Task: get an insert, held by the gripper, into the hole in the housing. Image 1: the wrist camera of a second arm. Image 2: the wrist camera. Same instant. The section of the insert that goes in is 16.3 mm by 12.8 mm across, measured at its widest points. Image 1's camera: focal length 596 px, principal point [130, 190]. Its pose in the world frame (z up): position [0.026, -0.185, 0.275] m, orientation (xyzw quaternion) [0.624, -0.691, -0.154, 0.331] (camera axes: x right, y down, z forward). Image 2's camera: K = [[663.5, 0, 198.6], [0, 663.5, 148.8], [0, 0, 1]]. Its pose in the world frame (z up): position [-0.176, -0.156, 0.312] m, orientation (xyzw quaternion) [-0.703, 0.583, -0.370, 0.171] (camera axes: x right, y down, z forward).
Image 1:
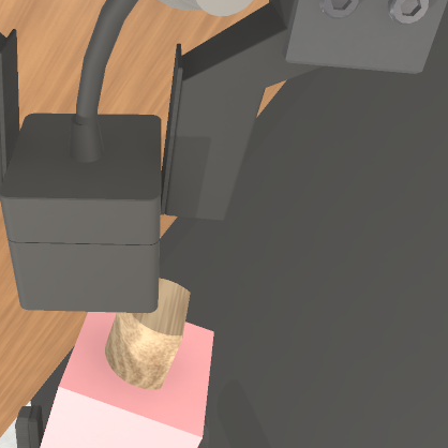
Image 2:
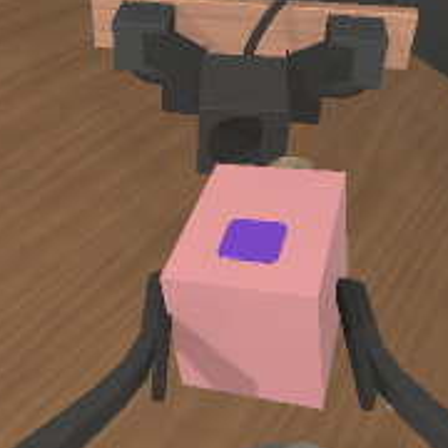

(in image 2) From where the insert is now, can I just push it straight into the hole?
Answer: No. Tilt the insert's back end 14° right and 9° farther from the camera, pivoting on its tip. Turn it 10° clockwise, as seen from its back end. Move the insert 12.5 mm left and 2.8 mm closer to the camera. Then guide it straight in.
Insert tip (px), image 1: [164, 305]
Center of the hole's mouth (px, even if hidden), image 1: [94, 263]
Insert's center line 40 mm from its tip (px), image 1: [113, 433]
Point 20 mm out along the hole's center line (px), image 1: [99, 334]
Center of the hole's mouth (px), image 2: [242, 144]
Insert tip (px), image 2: [295, 183]
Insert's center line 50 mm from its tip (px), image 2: [244, 340]
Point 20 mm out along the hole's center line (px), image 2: [243, 201]
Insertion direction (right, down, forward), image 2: [0.04, -0.67, 0.74]
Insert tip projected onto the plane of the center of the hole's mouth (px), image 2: [291, 149]
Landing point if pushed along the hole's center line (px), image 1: [166, 260]
